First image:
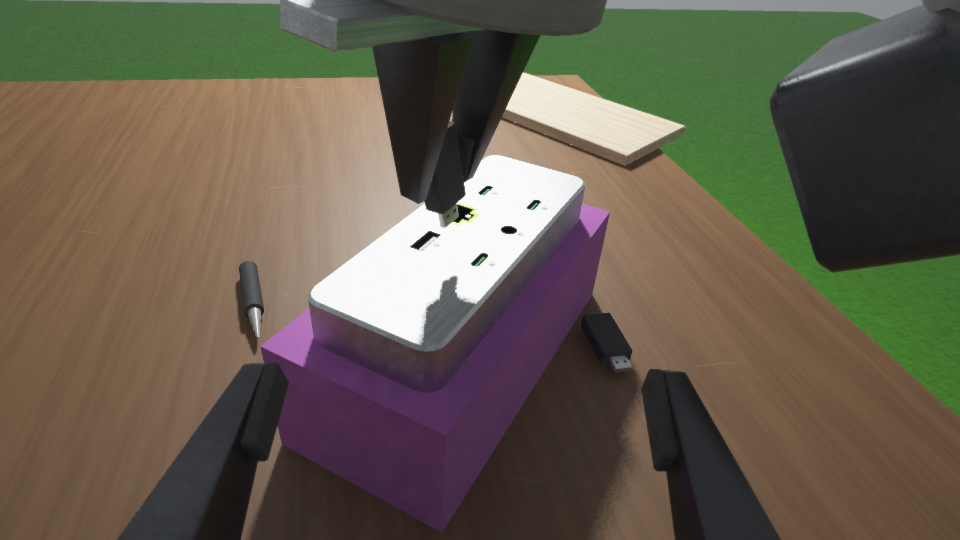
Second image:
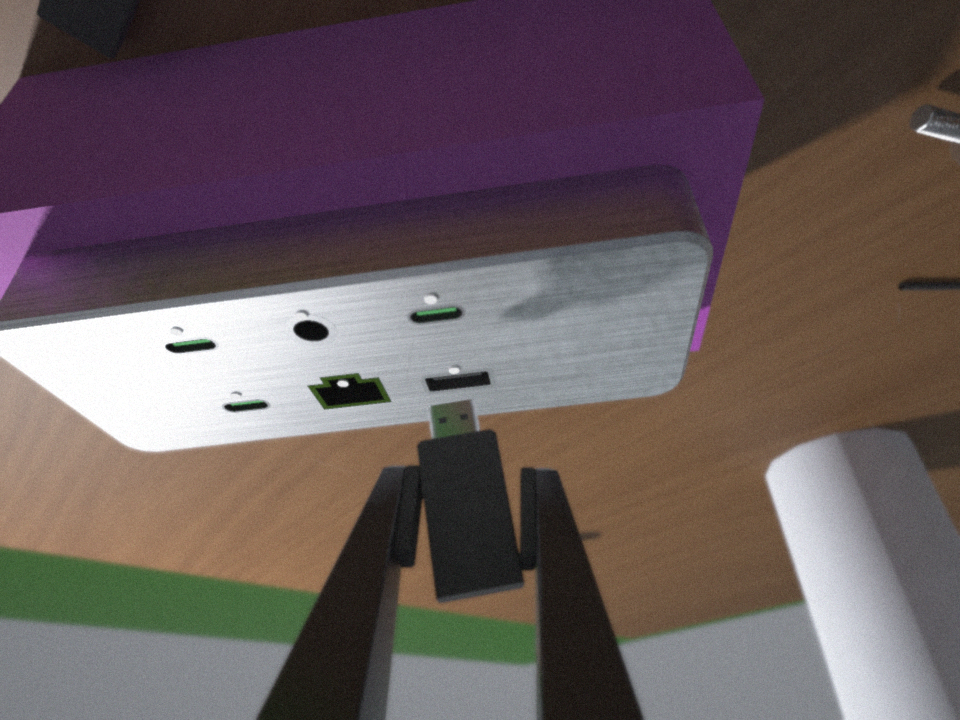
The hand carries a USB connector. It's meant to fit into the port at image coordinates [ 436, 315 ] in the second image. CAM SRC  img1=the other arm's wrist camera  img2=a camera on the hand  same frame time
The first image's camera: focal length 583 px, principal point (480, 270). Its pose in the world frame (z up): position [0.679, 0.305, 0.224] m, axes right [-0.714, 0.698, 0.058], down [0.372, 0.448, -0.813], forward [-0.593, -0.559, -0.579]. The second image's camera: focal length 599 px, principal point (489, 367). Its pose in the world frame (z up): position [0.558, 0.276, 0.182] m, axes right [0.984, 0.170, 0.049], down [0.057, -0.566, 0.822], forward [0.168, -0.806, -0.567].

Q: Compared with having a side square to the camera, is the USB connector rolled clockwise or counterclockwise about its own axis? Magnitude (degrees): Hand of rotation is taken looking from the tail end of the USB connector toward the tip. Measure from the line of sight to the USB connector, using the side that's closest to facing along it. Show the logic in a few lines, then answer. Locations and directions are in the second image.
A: Across its tip, its midline runs from (427, 407) to (474, 400)
Square to the camera, that would run from (427, 407) to (474, 400)
So it's rolled about 0°
So: 0°

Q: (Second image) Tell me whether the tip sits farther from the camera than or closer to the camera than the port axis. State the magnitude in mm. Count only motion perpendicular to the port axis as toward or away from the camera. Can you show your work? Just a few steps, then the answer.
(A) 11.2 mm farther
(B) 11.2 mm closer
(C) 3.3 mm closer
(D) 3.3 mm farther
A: The second image: tip at (451, 403), port at (436, 315)
The first image: tip at (449, 221), port at (479, 259)
Let g be the gap along the axis, d the offset away from the second image's camera, and s the offset to the right in the second image
s ≈ 2.4 mm
In the second image it looks 15.4 mm out along the axis: 0.77 g + 0.64 d - 0.01 s = 15.4
In the first image it looks -10.4 mm across the axis (right is positive): -0.8 d - 0.6 s = -10.4
Solving: g = 10.7 mm, d = 11.2 mm
So: A

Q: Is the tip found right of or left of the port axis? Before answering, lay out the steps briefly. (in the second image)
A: Tip at (451, 403), port at (436, 315)
Gap along the axis ≈ 10.7 mm
Pushed straight in, it lands at (450, 354)
Its miss has a component of 13.9 px right
Scale that way ≈ 5.7 px/mm
Offset = 13.9 / 5.7 = 2.4 mm
So: Right

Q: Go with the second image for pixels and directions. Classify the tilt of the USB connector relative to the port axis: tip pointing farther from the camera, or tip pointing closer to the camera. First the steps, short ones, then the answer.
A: If it were straight, the USB connector would be seen about 59° from end-on
It's seen about 66° from end-on
Its tail end leans 66 - 59 = 7° farther from the camera, so its tip points closer to the camera
So: Closer
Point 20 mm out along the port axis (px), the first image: (483, 205)
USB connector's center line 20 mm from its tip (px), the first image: (439, 165)
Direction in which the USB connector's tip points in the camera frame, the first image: [0.12, 0.79, 0.60]
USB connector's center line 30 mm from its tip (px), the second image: (479, 583)
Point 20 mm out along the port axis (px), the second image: (436, 418)
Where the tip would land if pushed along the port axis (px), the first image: (448, 249)

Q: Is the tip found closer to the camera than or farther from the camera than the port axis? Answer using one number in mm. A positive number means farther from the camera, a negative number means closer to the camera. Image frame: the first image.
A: +5.2

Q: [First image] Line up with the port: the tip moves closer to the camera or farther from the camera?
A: Closer
